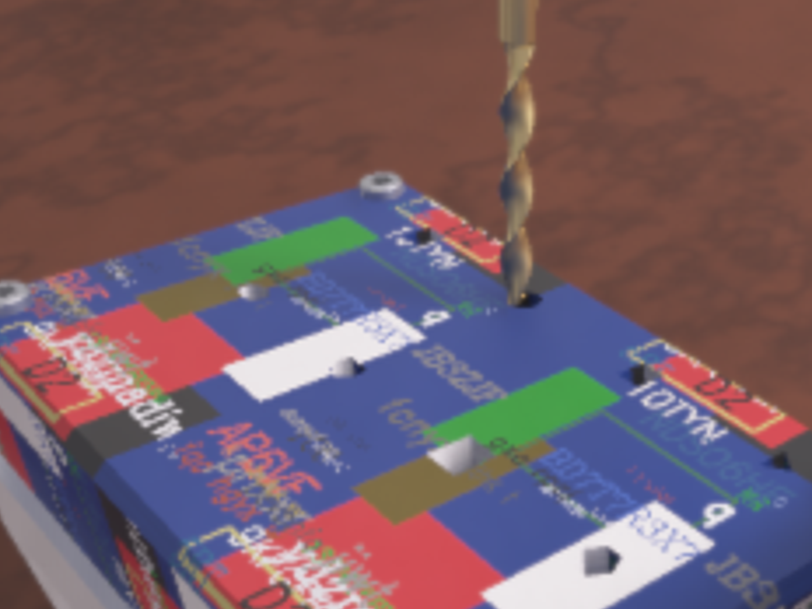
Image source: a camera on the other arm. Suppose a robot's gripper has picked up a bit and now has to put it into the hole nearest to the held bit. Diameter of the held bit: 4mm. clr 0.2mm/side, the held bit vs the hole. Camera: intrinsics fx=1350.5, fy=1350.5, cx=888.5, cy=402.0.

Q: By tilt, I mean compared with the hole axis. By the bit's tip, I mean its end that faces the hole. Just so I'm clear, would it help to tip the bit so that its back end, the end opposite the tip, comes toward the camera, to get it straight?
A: No
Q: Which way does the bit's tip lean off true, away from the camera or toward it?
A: Away
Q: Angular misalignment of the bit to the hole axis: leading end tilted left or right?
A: Left
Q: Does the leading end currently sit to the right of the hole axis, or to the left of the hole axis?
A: Left
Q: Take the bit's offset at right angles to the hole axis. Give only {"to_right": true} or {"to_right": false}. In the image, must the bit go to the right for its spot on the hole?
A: {"to_right": true}
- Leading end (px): [514, 298]
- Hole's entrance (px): [524, 300]
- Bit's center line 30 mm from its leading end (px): [517, 76]
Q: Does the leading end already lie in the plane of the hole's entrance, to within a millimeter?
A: Yes
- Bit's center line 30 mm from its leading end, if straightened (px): [487, 69]
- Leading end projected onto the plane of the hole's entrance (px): [515, 300]
